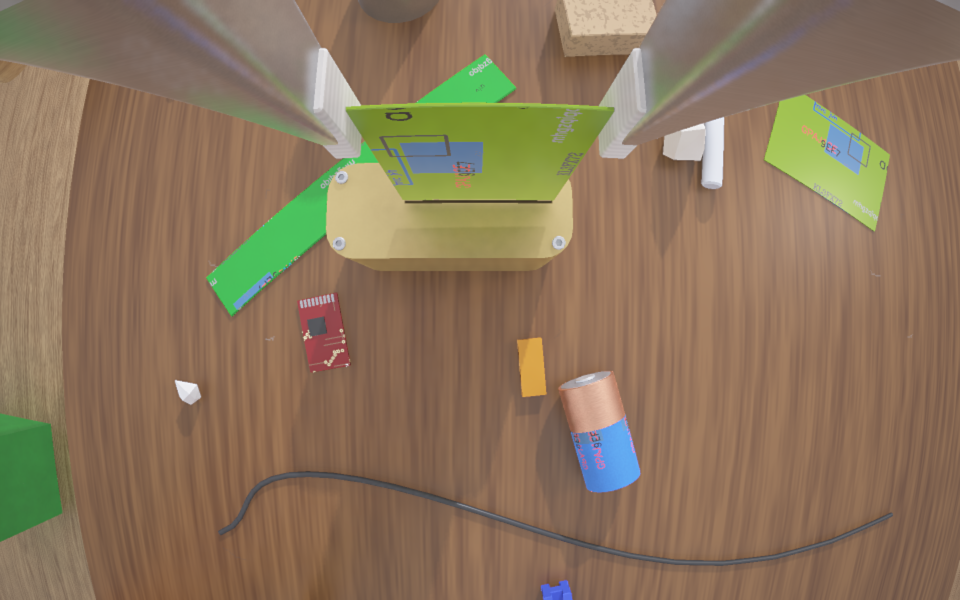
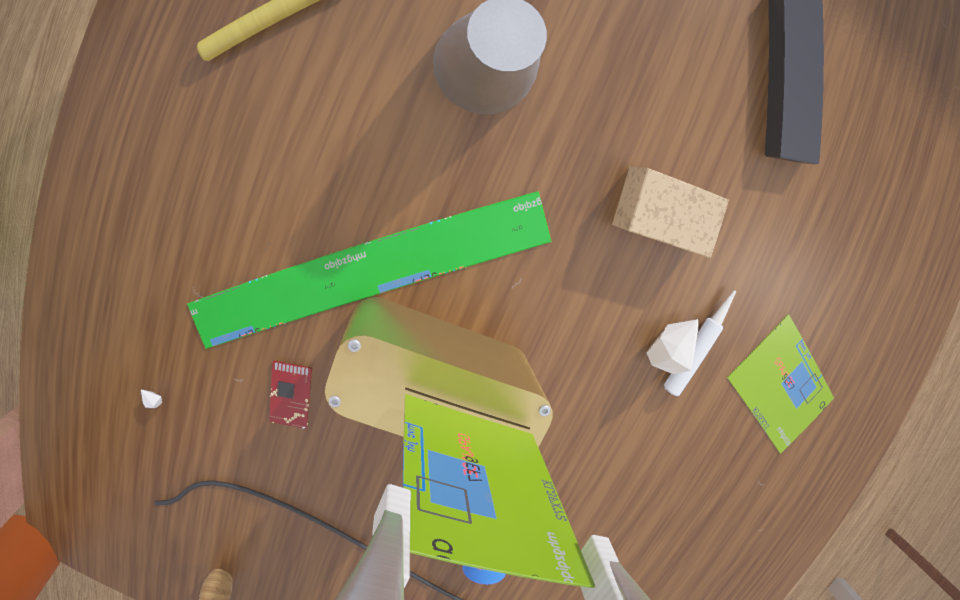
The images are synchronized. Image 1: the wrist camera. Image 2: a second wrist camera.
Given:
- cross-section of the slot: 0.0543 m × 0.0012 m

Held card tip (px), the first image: (478,198)
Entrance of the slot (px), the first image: (478,201)
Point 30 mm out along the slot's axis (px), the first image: (478,180)
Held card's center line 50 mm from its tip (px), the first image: (479,157)
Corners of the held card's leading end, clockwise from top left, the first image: (406,197), (550,197), (550,200), (406,200)
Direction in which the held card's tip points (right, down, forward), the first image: [-0.01, 0.03, 1.00]
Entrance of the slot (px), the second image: (469,409)
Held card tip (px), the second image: (470,415)
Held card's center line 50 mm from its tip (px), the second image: (487,491)
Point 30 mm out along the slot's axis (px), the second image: (477,448)
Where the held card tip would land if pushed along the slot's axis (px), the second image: (469,409)
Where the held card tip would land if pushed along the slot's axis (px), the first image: (478,201)
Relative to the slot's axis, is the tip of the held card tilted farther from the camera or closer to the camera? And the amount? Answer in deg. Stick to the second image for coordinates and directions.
0 degrees
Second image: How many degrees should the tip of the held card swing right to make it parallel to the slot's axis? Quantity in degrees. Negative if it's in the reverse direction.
0
